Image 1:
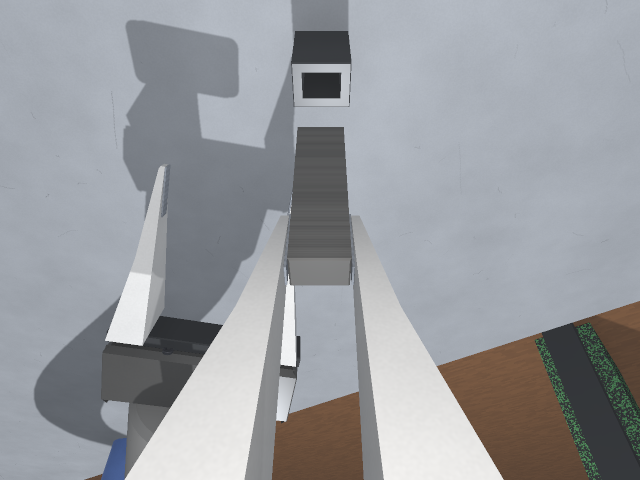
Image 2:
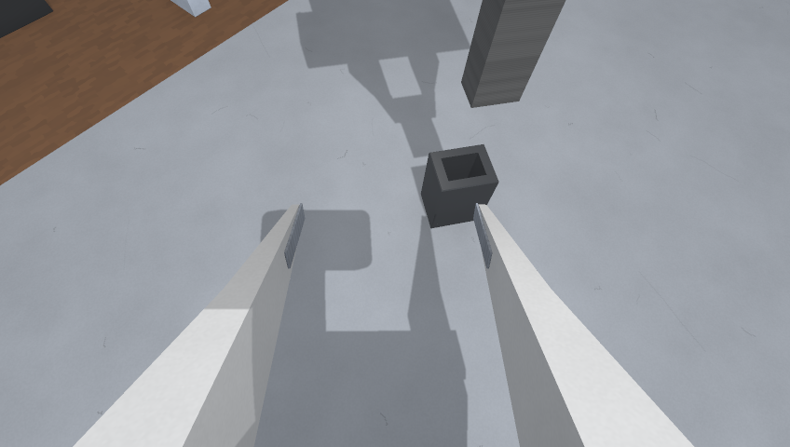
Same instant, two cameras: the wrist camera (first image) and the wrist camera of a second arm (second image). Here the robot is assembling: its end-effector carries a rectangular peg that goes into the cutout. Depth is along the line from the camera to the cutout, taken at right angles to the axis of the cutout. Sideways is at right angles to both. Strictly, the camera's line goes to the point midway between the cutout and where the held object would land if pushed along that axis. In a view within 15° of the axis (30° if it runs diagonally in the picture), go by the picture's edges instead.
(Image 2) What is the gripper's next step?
It's lined up and straight, so guide it straight in.
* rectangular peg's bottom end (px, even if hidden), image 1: [320, 140]
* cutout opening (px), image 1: [321, 86]
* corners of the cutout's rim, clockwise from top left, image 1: [301, 72], [341, 72], [340, 98], [302, 98]
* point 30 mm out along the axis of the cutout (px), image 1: [321, 124]
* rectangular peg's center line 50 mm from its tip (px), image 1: [319, 245]
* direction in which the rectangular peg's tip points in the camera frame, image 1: [0.00, -0.73, 0.69]
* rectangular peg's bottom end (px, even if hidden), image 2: [489, 92]
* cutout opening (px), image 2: [463, 166]
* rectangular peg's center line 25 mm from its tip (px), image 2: [515, 21]
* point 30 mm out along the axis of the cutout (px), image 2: [481, 115]
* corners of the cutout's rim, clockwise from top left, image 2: [440, 158], [478, 152], [486, 174], [448, 181]
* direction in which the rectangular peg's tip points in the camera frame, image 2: [-0.04, 0.44, 0.90]
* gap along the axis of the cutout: 40.6 mm
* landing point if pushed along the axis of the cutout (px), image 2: [463, 166]
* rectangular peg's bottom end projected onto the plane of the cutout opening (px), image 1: [321, 86]
